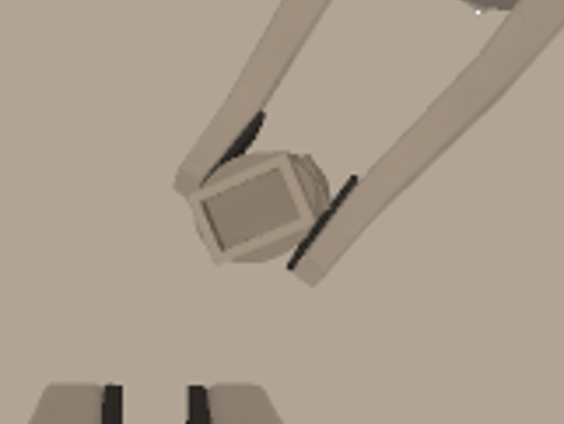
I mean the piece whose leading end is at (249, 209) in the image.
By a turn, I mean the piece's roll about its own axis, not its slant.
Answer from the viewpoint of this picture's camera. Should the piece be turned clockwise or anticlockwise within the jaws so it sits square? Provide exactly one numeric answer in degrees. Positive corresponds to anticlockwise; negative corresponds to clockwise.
32

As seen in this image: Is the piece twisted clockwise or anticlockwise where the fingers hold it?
clockwise

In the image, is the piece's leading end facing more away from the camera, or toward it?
toward

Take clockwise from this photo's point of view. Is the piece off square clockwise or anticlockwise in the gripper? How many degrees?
clockwise, 32 degrees

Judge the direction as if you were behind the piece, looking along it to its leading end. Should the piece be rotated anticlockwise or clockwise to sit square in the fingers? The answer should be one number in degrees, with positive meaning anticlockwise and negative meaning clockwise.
-32
